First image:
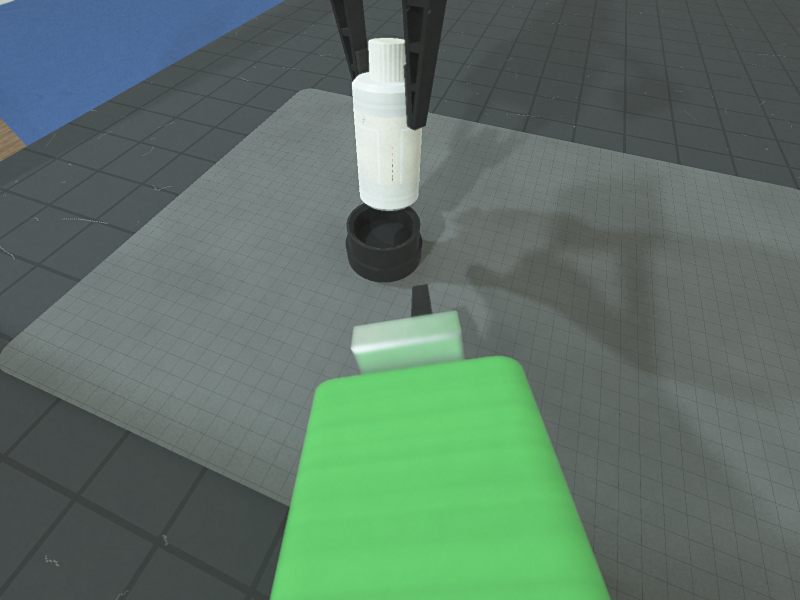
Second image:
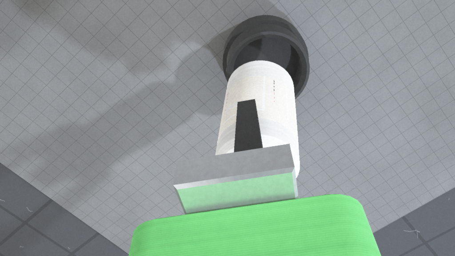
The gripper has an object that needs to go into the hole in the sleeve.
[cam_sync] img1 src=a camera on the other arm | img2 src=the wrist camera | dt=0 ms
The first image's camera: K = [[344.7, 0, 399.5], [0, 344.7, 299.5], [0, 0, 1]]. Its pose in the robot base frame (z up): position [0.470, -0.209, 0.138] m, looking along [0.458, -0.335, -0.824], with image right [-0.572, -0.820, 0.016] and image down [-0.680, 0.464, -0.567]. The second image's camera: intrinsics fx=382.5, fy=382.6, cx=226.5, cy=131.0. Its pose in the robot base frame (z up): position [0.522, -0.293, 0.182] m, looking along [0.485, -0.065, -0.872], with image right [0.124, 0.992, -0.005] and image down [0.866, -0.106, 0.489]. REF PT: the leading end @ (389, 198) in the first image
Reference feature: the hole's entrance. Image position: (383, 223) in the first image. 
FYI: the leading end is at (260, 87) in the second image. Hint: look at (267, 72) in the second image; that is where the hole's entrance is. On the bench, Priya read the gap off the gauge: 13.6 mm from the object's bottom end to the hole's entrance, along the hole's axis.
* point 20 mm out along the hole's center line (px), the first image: (382, 192)
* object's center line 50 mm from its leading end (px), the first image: (388, 85)
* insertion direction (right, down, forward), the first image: [-0.02, 0.57, 0.82]
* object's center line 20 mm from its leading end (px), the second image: (259, 114)
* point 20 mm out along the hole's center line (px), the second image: (272, 89)
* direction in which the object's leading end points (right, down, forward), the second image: [0.09, -0.63, 0.77]
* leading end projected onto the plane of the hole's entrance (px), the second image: (258, 76)
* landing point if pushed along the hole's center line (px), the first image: (389, 218)
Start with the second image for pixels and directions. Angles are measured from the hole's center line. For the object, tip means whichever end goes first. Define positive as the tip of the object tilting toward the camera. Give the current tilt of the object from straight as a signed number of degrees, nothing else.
8
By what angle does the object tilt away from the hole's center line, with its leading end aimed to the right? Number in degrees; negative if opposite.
7
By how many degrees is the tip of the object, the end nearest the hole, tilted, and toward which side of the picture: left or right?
7° to the right
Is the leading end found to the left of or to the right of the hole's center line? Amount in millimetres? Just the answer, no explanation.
left, 4.9 mm
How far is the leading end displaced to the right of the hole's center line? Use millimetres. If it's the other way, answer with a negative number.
-4.9
